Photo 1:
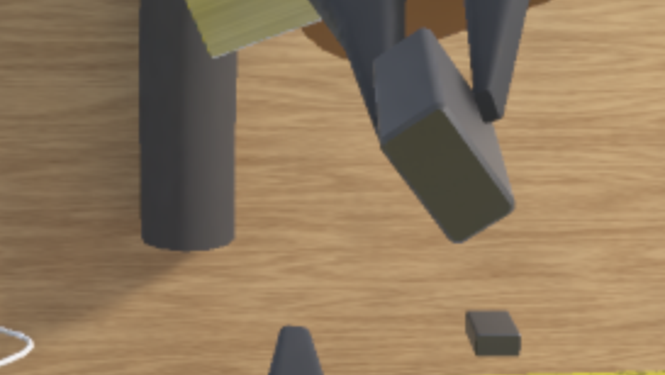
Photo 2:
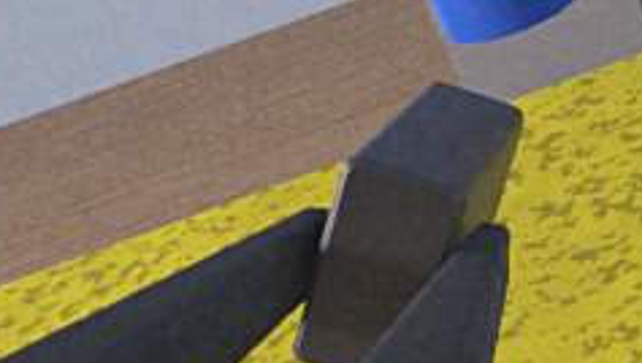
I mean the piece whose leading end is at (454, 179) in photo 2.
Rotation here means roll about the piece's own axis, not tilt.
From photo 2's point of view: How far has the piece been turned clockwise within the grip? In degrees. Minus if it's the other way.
14
